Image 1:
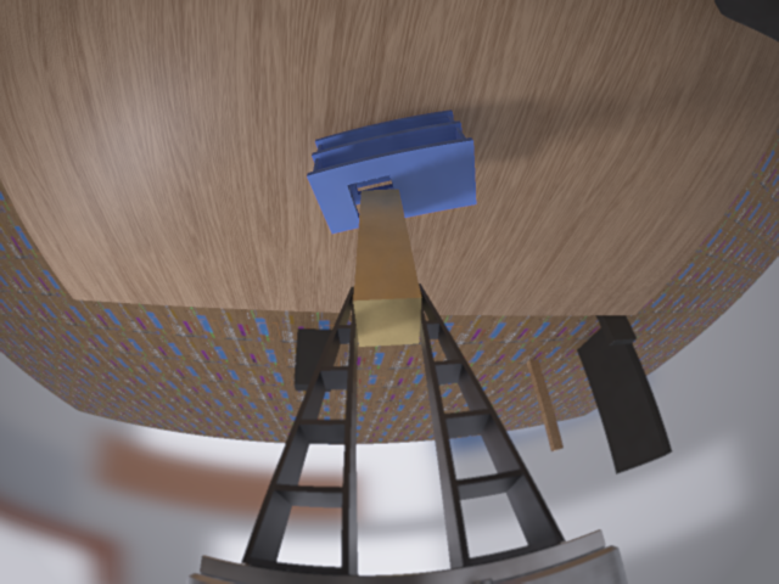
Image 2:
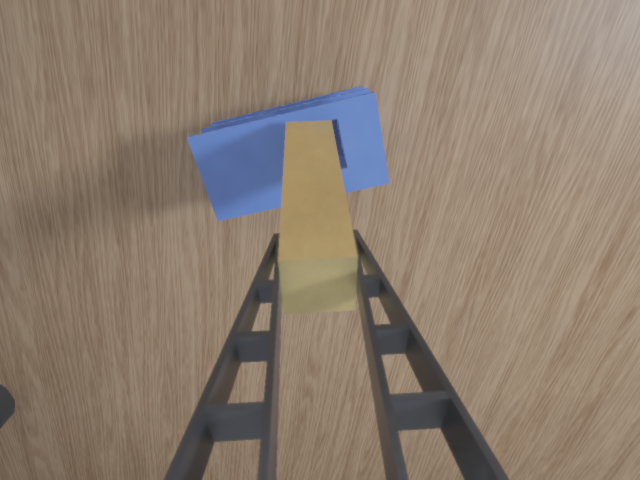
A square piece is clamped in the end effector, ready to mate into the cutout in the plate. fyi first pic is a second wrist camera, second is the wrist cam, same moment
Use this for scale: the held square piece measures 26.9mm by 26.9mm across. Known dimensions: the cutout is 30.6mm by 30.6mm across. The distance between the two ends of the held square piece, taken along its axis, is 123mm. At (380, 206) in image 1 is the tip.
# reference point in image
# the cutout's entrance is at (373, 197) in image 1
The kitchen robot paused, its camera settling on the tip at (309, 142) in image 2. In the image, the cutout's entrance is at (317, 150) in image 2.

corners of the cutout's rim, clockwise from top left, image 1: (347, 185), (389, 175), (397, 208), (359, 217)
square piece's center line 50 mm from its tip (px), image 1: (382, 239)
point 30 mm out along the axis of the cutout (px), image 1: (375, 222)
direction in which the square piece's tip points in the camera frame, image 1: [-0.05, -0.62, 0.78]
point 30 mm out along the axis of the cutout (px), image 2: (317, 161)
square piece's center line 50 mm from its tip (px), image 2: (312, 184)
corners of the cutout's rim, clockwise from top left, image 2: (287, 131), (336, 119), (346, 168), (299, 178)
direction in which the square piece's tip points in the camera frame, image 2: [-0.05, -0.62, 0.78]
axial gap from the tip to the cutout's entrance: 5 mm
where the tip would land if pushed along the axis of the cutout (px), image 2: (309, 141)
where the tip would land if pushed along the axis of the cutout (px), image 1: (380, 203)
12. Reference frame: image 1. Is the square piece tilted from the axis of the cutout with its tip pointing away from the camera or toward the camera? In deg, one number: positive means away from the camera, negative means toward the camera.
13
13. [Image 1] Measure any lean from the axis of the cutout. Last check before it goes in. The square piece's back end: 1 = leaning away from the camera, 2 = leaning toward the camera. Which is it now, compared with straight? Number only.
2
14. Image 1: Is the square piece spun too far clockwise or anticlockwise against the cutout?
clockwise
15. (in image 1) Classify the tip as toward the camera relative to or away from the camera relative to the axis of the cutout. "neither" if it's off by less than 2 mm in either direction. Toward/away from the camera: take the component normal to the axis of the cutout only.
away
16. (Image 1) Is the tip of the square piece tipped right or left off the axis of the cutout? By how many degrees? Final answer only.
right, 1°
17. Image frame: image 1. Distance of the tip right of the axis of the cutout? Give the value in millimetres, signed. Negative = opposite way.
5
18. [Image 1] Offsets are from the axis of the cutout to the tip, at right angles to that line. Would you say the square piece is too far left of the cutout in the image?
No
